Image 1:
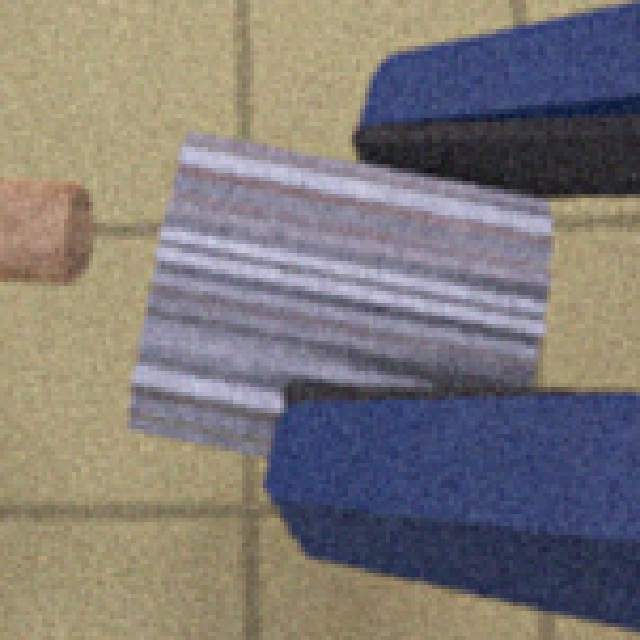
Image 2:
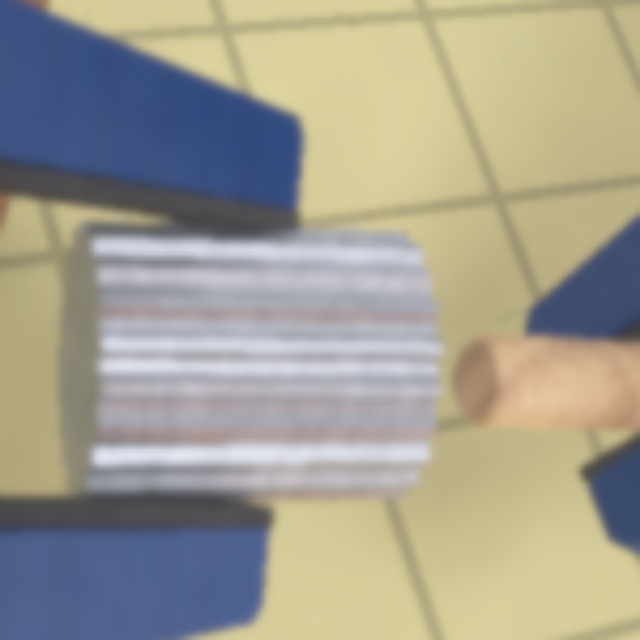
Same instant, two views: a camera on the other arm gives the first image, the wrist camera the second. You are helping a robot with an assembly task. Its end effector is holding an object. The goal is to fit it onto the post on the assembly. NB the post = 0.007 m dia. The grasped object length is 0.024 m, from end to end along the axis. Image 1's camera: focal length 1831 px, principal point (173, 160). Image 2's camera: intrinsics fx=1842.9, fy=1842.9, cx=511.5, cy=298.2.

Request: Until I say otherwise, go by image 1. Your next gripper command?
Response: Tilt the object's rear end 7° up in the image and 14° towards the camera, pivoting on its leading end. Shift the object 2.6 mm up in the image and 2.2 mm towards the camera. Then guide it straight on.
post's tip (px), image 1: (80, 234)
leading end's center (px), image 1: (159, 279)
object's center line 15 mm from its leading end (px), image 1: (385, 325)
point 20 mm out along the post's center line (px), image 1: (383, 256)
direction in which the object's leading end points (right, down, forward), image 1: [-0.98, -0.19, 0.06]
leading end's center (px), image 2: (396, 364)
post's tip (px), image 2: (475, 379)
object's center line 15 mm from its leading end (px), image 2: (198, 362)
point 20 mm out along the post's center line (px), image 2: (240, 368)
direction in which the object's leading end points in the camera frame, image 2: [0.93, 0.02, 0.38]
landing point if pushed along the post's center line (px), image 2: (450, 367)
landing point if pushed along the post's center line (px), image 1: (87, 274)
